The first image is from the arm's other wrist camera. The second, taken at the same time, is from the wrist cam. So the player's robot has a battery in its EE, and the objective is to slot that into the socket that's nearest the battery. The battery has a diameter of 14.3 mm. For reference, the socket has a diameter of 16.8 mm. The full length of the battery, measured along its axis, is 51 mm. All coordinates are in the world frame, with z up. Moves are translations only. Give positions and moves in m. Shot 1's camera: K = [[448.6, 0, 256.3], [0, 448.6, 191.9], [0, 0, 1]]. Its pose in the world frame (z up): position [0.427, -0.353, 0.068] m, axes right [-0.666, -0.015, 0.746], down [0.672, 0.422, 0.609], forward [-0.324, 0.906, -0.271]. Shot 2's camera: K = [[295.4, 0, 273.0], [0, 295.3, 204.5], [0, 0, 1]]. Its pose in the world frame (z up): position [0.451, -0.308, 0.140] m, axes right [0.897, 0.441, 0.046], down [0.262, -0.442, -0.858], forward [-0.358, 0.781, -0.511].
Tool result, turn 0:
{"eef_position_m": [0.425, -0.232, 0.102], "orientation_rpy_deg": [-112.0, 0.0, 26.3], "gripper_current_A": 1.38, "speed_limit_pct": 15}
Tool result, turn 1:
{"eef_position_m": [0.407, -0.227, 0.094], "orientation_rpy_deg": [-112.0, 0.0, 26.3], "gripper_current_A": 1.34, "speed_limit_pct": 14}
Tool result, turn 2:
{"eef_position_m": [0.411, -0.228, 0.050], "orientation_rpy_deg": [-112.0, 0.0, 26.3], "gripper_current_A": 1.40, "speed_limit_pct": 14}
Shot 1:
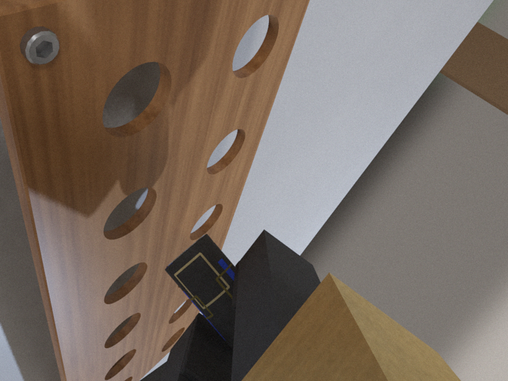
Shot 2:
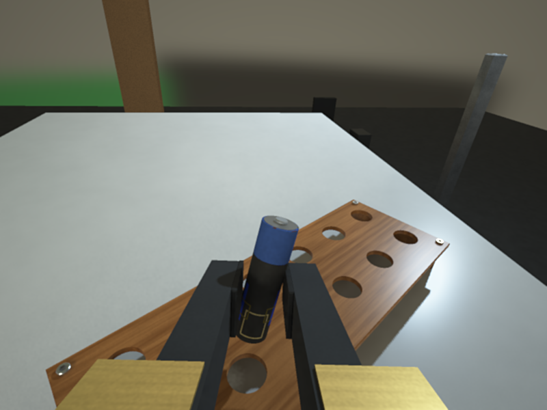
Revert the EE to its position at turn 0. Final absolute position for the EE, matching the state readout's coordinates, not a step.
[0.425, -0.232, 0.102]
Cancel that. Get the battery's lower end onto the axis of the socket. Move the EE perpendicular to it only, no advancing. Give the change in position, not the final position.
[0.003, -0.008, 0.000]
